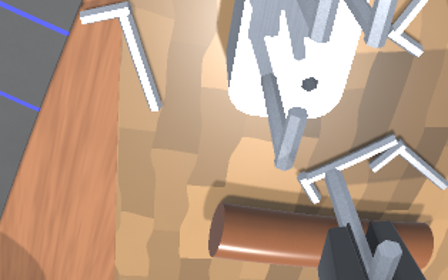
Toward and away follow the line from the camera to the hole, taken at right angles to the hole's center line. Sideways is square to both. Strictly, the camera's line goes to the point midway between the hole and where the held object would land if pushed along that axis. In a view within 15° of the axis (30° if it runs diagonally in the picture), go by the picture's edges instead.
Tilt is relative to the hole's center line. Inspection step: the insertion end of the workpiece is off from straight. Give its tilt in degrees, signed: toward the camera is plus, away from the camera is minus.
-4.4°

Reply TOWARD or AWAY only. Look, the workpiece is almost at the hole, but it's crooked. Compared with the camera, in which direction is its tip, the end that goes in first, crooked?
AWAY

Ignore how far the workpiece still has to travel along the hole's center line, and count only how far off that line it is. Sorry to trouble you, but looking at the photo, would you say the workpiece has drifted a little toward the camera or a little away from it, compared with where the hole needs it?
away

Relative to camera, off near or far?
Far
